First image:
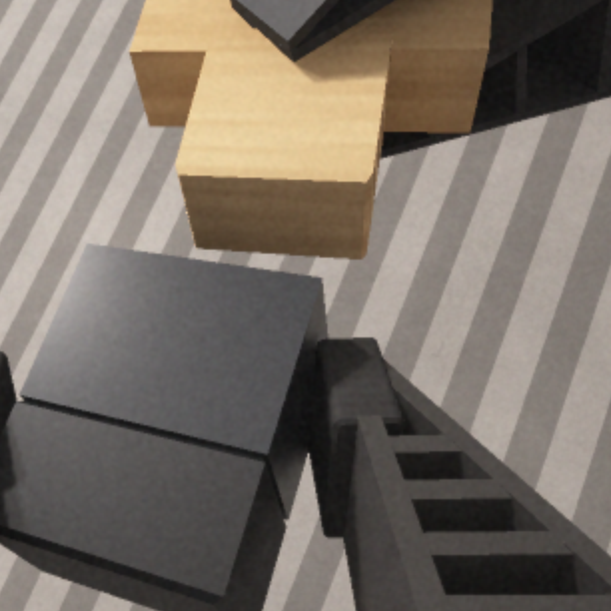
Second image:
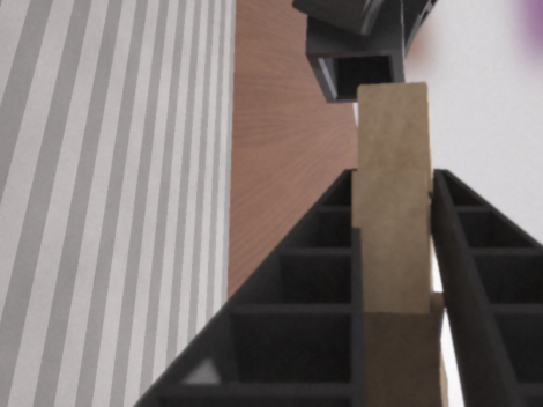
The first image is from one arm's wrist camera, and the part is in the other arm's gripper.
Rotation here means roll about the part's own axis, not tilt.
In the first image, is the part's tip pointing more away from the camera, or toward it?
Toward

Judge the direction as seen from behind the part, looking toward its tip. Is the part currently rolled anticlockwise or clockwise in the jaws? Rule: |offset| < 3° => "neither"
Anticlockwise

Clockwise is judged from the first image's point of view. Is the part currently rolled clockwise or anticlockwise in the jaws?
Clockwise
